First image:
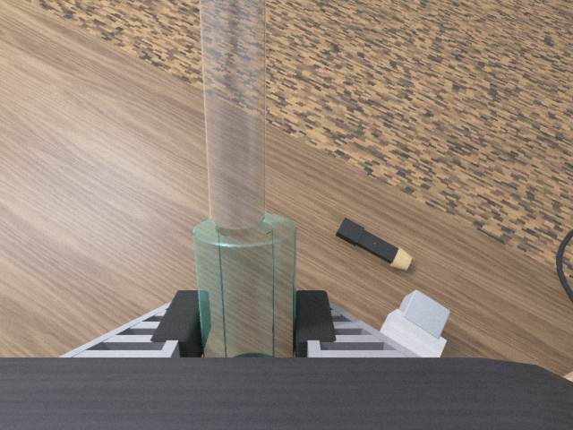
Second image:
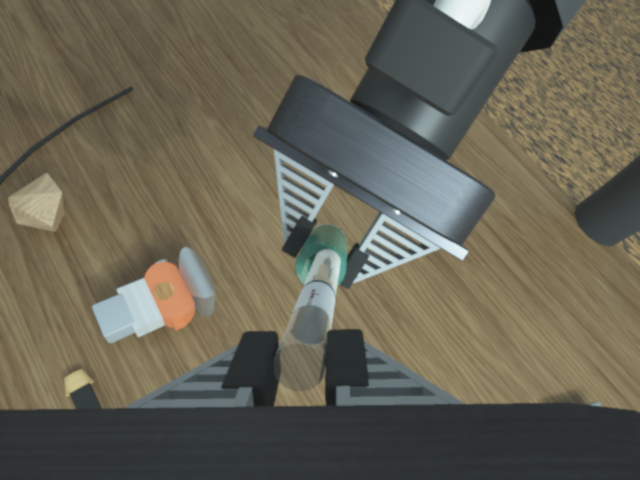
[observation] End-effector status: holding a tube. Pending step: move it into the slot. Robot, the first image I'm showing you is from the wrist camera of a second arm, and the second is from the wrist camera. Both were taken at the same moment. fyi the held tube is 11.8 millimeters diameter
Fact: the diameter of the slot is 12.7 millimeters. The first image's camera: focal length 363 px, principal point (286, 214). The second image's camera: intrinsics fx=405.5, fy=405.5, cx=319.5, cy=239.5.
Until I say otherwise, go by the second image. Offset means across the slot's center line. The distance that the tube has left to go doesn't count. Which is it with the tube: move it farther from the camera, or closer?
Move it farther from the camera, 4.9 mm.

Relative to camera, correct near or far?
Far

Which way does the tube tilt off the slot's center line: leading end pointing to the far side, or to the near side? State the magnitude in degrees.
Far side, 2 deg

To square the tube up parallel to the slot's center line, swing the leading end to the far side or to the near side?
Near side

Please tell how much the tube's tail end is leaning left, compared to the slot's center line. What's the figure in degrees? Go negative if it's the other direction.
1

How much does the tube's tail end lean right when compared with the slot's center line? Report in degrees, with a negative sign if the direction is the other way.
-1

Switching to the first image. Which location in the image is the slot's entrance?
(245, 226)

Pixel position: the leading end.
(238, 220)

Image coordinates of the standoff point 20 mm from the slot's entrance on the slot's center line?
(242, 137)

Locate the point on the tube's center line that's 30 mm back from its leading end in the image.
(234, 69)

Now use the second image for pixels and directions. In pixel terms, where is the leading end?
(327, 261)

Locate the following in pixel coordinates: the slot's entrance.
(320, 268)

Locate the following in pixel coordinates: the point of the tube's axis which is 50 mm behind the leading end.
(317, 299)

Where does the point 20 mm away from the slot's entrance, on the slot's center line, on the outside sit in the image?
(316, 282)

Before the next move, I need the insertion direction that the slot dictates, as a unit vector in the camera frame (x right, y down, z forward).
[0.08, -0.23, 0.97]

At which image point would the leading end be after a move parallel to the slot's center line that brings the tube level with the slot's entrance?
(328, 259)

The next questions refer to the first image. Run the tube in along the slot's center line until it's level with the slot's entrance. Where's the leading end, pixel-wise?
(238, 234)

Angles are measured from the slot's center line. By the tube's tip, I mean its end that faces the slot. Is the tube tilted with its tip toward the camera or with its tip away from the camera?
It's tilted 2° with its tip away from the camera.

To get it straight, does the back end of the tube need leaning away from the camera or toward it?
Away from the camera
